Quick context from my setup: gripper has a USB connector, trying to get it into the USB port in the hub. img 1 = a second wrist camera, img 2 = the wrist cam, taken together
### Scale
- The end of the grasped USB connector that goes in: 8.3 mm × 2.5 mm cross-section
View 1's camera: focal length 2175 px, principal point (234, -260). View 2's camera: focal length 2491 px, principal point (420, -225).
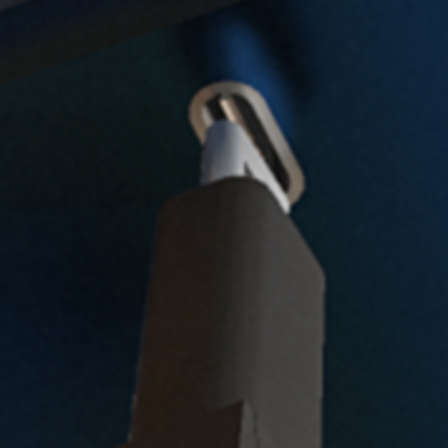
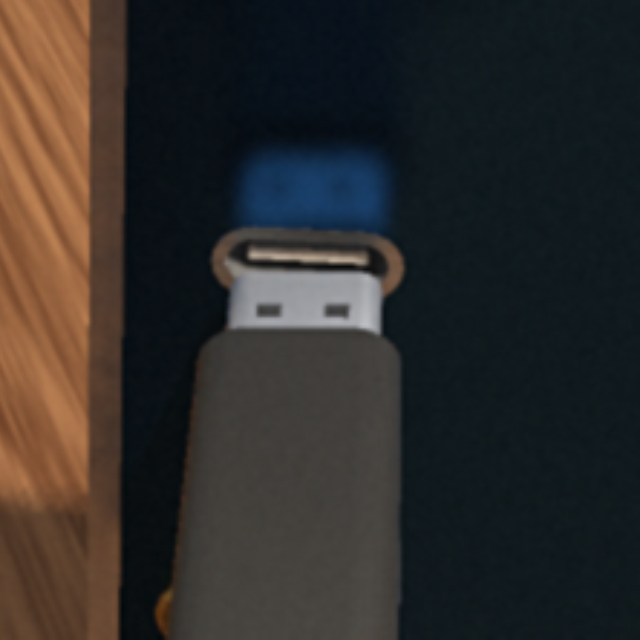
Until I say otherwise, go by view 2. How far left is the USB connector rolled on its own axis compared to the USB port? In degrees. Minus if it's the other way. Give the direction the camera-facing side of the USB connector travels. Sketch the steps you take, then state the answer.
Across its tip, its midline runs from (232, 286) to (380, 286)
Matched to the USB port, that would run from (232, 282) to (380, 290)
So it's rolled about 4° left
=> 4
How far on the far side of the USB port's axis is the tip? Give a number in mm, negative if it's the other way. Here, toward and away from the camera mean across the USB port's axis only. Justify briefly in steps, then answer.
View 2: tip at (306, 286), USB port at (307, 264)
View 1: tip at (247, 167), USB port at (247, 147)
Let g be the gap along the axis, d the offset away from view 2's camera, and s the offset to the right in view 2
s ≈ 0.0 mm
In view 2 it looks 1.2 mm out along the axis: 0.63 g + 0.78 d = 1.2
In view 1 it looks 0.0 mm across the axis (right is positive): -0.92 d + 0.4 s = 0.0
Solving: g = 1.9 mm, d = 0.0 mm
=> 0.0
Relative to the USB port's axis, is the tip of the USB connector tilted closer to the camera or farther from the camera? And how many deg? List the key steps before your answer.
Tip at (306, 286)
20 mm back along its center line: (288, 568)
If it were straight, that would be at (289, 557)
The difference has a component of 11.6 px farther from the camera
At about 15.32 px/mm, that's 11.6 / 15.32 = 0.8 mm
Its back end leans asin(0.8 / 20) = 2° that way, so its tip points closer to the camera
=> 2 degrees closer
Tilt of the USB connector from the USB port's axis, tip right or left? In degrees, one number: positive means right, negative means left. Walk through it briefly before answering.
Tip at (306, 286)
20 mm back along its center line: (288, 568)
If it were straight, that would be at (289, 557)
The difference has a component of 0.2 px left
At about 20.82 px/mm, that's 0.2 / 20.82 = 0.0 mm
Its back end leans asin(0.0 / 20) = 0° that way
=> 0
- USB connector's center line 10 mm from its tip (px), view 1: (238, 279)
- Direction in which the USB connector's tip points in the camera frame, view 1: [0.05, -0.48, 0.88]
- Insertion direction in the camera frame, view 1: [0.02, -0.46, 0.89]
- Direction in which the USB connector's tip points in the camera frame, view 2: [0.00, -0.50, 0.87]
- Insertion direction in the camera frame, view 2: [0.00, -0.47, 0.88]
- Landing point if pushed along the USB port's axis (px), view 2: (307, 264)
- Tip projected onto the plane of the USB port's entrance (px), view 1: (247, 147)
